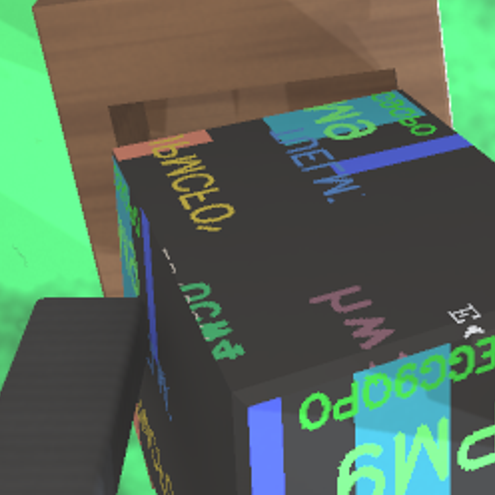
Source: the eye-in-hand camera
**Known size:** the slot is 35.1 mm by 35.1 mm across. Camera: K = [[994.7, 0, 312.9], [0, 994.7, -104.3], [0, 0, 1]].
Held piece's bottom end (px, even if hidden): (268, 250)
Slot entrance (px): (273, 211)
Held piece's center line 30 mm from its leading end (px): (385, 423)
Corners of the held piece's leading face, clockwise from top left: (119, 151), (391, 94), (394, 335), (139, 414)
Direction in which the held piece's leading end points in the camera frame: [-0.39, -0.19, 0.90]
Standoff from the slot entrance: 9 mm
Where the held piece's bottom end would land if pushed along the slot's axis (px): (271, 204)
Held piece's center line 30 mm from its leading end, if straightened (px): (252, 468)
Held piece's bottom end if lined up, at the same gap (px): (270, 258)
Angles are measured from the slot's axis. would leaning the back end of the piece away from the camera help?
yes
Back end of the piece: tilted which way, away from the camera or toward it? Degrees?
Toward the camera, 7°
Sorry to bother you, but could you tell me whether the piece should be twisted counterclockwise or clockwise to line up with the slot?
Counterclockwise
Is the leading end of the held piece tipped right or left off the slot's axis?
Left
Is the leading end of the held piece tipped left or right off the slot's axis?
Left
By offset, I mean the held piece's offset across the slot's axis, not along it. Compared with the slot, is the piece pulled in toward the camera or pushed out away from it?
Pulled in
